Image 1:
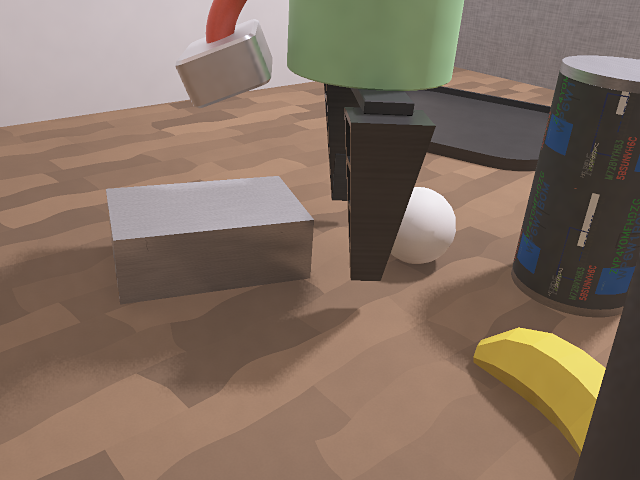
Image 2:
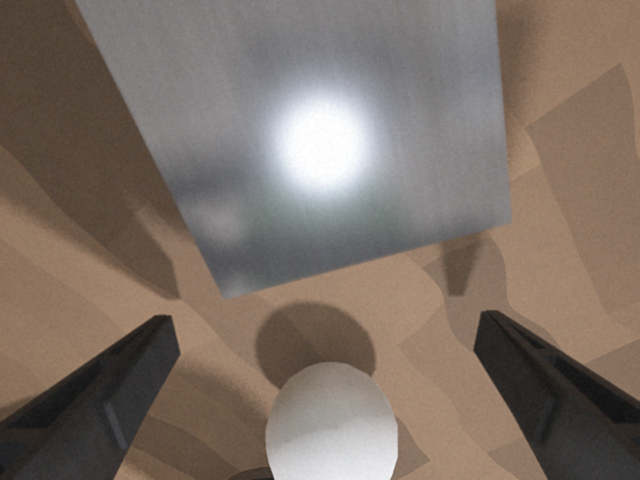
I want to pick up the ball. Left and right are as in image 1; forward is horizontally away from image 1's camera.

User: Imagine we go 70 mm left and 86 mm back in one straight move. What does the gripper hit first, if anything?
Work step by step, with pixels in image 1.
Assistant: Path of the gripper's tip: [352, 233] to [207, 311]
Height above the table: 17 mm to 17 mm
After 40 mm, a finger hits the steel block at [288, 188].
Answer: The steel block
